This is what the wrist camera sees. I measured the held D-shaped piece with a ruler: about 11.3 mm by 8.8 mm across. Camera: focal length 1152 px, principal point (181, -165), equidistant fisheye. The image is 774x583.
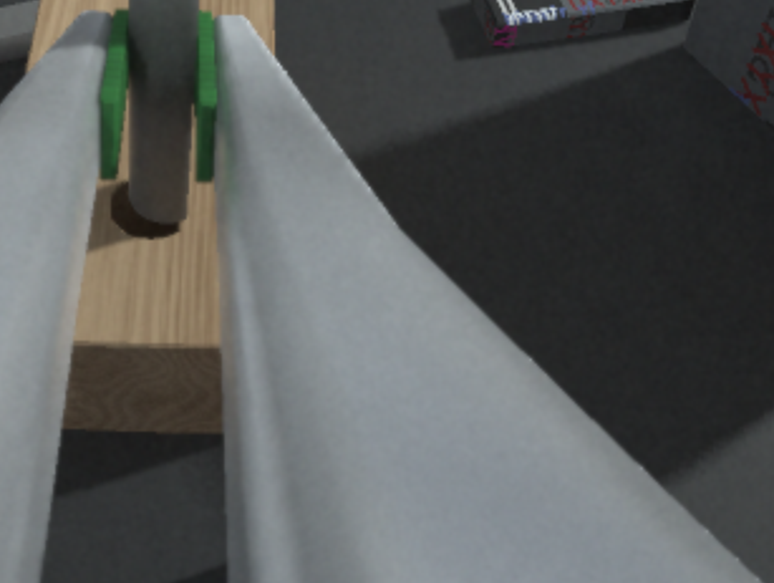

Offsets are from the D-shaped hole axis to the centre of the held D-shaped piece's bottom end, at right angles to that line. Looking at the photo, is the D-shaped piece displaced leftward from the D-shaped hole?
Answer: No

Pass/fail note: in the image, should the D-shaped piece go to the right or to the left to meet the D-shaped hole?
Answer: To the left

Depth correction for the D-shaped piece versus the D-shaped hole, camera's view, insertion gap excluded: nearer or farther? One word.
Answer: nearer

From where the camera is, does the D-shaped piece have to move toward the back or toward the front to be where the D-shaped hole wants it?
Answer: front

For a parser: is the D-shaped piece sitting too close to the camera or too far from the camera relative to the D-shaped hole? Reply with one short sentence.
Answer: It is too far from the camera.

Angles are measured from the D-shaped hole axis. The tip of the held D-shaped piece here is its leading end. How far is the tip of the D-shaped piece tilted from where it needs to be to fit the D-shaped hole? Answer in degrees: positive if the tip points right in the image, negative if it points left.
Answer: -3.5°

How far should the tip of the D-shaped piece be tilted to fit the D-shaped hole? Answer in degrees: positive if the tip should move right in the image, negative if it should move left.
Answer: +3.5°

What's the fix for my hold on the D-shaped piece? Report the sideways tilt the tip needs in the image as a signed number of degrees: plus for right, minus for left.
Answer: 3.5°
